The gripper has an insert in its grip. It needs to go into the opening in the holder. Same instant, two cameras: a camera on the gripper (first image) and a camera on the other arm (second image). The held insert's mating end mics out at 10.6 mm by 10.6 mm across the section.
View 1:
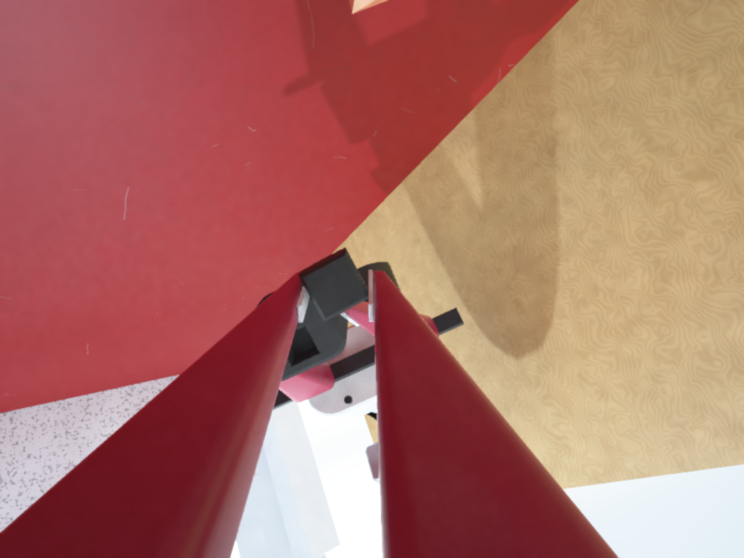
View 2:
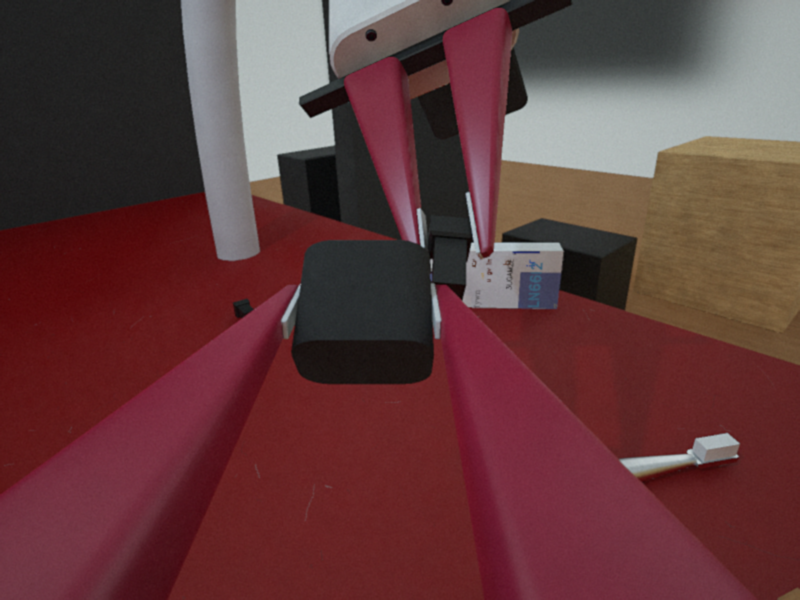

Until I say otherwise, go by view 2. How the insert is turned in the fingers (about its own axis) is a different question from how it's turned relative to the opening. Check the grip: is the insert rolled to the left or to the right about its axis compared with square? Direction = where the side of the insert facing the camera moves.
Right

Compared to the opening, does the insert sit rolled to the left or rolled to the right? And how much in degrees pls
Right, 2°

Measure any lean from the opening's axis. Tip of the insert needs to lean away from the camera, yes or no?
Yes

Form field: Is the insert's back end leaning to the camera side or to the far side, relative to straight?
The back end leans 2° to the far side.

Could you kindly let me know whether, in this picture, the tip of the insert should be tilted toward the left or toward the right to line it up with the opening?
The tip should be tilted toward the right.

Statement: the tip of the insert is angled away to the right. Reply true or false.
false

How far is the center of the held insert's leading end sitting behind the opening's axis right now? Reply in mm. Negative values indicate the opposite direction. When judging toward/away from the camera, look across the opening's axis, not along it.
19.8

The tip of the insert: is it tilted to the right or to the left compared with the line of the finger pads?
Left
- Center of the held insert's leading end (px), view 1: (334, 270)
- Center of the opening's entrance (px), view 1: (298, 346)
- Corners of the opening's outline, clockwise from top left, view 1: (276, 339), (305, 326), (319, 353), (291, 366)
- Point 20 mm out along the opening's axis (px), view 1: (289, 372)
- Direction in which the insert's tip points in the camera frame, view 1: [-0.08, -0.16, 0.98]
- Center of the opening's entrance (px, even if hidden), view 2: (371, 258)
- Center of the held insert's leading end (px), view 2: (447, 293)
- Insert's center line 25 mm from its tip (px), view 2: (449, 236)
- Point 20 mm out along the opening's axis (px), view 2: (373, 208)
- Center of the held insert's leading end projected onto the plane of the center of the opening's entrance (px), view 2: (447, 295)
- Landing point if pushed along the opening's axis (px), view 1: (334, 269)
